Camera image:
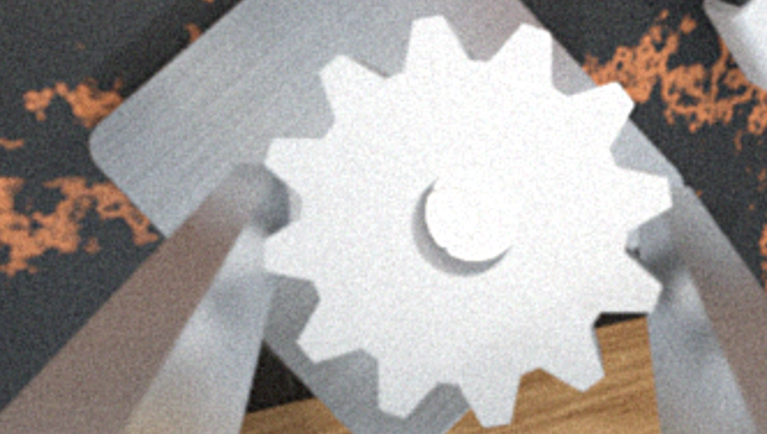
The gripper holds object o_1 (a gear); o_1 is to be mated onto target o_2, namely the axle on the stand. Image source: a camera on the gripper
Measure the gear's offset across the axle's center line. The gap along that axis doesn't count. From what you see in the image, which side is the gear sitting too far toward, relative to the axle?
The right
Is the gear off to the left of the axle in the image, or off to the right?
It's off to the right.
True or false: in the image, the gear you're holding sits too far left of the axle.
False
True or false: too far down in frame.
False
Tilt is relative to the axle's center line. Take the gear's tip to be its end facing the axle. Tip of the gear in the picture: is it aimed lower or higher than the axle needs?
higher
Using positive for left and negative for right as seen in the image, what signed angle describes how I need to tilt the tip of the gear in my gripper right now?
7°
